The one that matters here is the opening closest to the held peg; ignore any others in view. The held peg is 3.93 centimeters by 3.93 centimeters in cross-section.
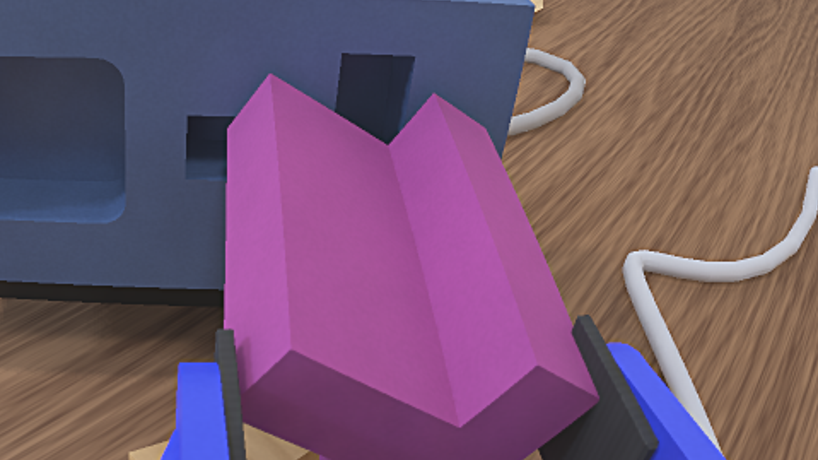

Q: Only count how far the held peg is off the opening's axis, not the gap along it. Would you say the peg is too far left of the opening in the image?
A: No

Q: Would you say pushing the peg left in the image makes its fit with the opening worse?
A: No

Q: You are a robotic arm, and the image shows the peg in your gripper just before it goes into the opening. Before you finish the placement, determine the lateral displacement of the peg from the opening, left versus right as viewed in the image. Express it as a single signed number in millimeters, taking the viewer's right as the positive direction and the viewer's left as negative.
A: +7.5 mm

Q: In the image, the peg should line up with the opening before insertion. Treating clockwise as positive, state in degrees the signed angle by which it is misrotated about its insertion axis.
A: +31°

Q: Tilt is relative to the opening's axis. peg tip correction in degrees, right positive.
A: -3

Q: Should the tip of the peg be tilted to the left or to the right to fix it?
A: The tip should be tilted to the left.
